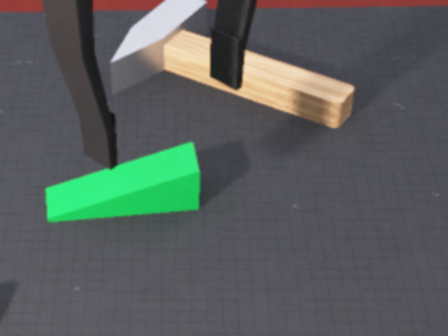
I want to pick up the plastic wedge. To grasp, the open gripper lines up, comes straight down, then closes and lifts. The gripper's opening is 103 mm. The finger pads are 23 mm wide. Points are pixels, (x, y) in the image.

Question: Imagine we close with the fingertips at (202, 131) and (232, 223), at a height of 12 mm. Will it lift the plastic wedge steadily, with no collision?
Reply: No.
